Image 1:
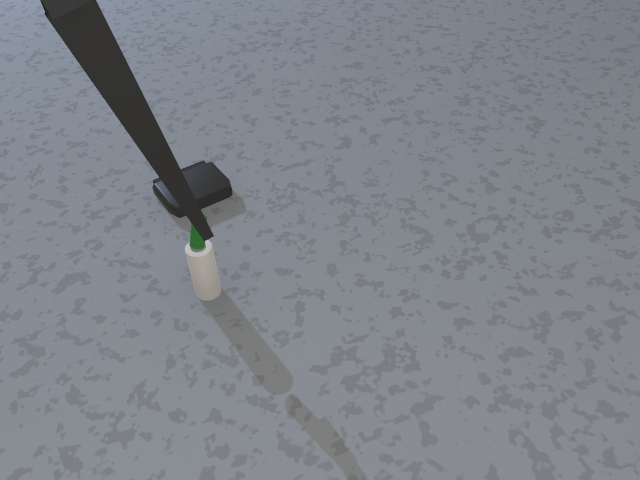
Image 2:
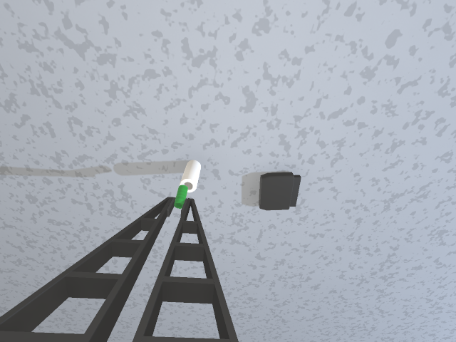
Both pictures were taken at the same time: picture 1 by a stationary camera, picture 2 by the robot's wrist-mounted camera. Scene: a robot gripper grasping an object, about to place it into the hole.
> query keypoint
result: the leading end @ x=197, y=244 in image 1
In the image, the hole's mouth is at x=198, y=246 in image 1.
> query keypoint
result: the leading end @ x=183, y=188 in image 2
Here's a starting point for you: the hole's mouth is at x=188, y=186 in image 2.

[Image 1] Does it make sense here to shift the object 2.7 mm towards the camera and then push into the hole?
Not yet. That move goes the wrong way. Tilt the object's tail end 14° left and 2° towards the camera, pivoting on its leading end. Shift the object 2.7 mm away from the camera. Then push it straight in.
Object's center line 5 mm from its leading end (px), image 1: x=197, y=235
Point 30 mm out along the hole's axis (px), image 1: x=185, y=192
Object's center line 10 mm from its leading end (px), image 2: x=180, y=200
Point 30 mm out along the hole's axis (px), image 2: x=178, y=217
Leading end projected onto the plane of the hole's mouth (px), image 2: x=184, y=184
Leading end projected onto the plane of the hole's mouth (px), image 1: x=198, y=251

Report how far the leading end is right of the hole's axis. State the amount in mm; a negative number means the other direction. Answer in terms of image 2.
-2.7

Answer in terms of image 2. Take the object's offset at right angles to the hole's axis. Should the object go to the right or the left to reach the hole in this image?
The right
